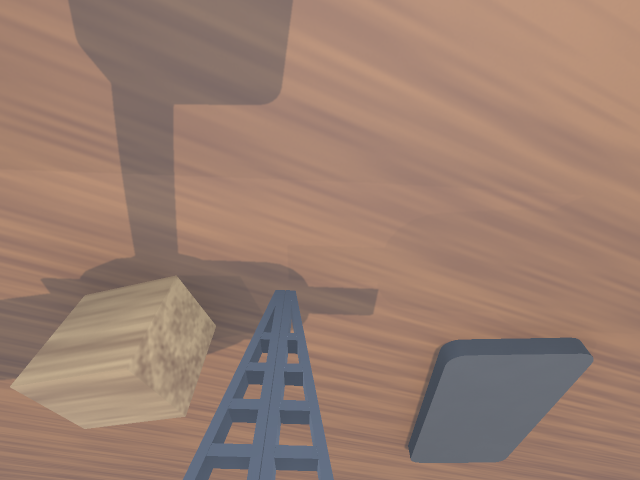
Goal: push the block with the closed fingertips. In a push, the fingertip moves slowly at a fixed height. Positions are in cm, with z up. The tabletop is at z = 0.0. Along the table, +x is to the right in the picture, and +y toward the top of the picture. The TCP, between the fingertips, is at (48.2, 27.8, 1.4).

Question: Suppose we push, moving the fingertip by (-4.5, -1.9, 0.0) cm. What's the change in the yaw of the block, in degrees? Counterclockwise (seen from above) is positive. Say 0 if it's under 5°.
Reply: 0
